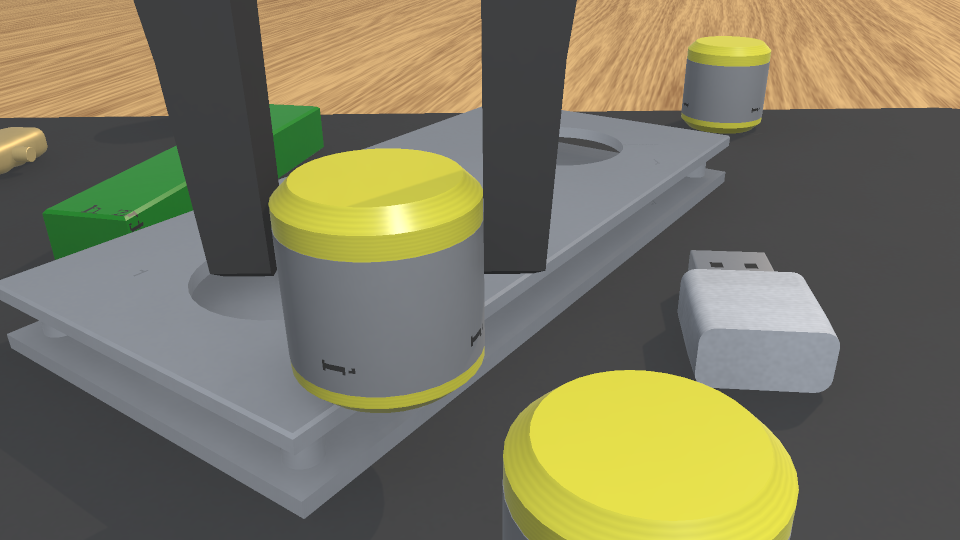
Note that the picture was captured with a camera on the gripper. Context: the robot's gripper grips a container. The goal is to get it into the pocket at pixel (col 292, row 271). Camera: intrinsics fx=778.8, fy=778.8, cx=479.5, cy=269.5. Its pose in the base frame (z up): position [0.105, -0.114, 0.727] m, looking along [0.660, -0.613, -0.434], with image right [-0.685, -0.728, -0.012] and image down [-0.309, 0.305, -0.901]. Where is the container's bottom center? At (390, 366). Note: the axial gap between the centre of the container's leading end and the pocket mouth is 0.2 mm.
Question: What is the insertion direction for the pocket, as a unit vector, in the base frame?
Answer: [0.00, 0.00, -1.00]
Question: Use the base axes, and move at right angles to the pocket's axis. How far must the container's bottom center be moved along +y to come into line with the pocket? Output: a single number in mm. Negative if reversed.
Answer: -5.5
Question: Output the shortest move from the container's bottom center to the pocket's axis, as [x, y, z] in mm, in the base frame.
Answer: [30.5, -5.5, 0.0]
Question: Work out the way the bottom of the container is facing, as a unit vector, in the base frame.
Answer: [0.01, -0.01, -1.00]
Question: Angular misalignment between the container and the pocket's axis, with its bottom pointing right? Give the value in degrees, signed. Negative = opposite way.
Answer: 0
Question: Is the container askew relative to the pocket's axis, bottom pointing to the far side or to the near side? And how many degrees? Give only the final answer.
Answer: far side, 1 degree
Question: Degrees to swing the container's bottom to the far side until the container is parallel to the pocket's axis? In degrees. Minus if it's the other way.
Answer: -1
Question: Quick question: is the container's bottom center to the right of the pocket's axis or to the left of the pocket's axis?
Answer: right
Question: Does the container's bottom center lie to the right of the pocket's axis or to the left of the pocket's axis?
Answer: right
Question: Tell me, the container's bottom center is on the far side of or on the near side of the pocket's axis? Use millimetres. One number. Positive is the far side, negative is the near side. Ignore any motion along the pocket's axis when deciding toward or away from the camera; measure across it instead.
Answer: -29.0
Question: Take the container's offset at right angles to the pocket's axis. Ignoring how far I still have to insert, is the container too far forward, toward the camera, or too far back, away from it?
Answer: It's too far forward.
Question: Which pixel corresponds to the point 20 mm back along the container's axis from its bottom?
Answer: (378, 204)
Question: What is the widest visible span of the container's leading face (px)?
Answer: 156 px
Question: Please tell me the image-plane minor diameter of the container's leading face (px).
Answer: 85 px
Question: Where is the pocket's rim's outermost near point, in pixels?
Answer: (292, 318)
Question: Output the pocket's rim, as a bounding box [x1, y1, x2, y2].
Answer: [188, 232, 391, 320]
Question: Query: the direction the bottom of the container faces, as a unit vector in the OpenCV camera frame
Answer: [0.01, 0.90, 0.44]
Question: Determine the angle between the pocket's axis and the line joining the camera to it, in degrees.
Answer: 65 degrees
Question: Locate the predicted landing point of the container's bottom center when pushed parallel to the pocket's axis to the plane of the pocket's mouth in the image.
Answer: (390, 367)
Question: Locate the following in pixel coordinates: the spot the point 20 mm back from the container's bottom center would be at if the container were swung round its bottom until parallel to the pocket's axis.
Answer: (378, 203)
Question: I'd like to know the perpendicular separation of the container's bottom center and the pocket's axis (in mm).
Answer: 31.0 mm
